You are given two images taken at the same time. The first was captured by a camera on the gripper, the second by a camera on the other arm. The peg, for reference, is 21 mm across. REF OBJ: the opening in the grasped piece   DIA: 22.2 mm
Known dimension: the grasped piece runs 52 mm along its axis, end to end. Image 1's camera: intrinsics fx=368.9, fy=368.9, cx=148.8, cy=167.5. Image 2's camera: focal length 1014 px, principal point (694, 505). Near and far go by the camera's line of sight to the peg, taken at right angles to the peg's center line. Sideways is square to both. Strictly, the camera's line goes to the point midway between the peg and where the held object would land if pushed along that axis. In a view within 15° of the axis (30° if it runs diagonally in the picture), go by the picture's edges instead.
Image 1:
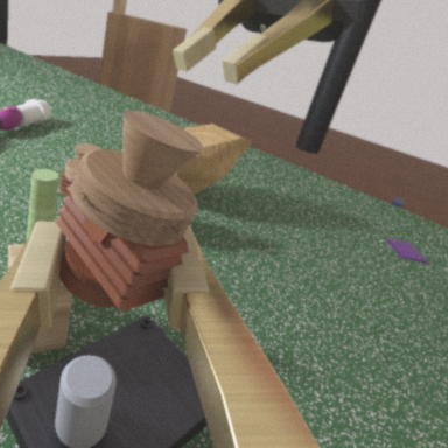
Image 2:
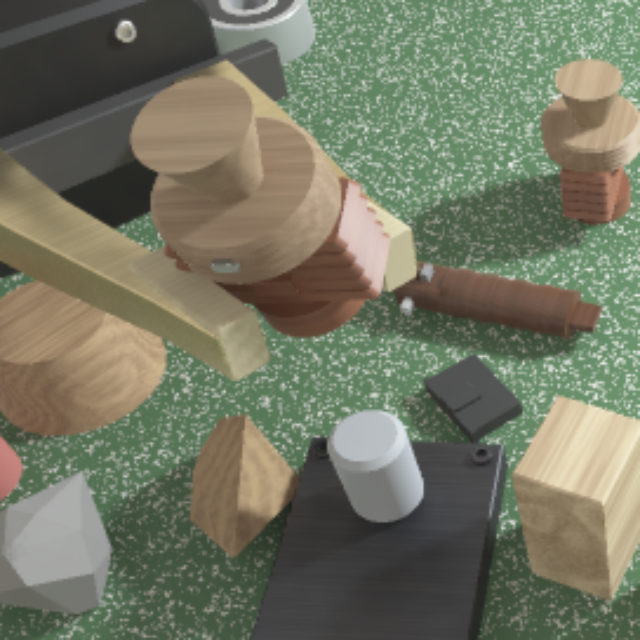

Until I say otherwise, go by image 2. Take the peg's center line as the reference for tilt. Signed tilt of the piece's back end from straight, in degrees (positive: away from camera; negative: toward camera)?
-6°
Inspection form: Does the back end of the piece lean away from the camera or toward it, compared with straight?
The back end leans 6° toward the camera.
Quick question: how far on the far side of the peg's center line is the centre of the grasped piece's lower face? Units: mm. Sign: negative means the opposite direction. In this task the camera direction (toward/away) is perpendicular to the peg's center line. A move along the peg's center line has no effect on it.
3
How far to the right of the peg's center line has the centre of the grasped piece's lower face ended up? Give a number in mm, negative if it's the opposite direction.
2
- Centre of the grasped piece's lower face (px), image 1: (98, 276)
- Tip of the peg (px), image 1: (89, 376)
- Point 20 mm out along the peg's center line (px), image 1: (96, 338)
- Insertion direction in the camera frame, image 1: [-0.18, 0.90, 0.40]
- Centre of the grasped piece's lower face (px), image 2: (315, 290)
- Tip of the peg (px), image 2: (365, 435)
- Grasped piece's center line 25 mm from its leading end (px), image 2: (263, 219)
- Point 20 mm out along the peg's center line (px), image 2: (346, 387)
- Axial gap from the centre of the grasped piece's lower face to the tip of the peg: 50 mm
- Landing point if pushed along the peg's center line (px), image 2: (367, 424)
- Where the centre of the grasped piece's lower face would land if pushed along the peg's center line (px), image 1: (80, 381)
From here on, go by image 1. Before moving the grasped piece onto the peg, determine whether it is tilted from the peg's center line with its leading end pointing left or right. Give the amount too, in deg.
12 deg left
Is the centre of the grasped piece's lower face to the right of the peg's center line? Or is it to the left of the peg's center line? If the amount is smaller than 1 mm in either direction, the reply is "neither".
Left
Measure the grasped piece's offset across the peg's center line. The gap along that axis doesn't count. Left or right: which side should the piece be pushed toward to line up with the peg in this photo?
right
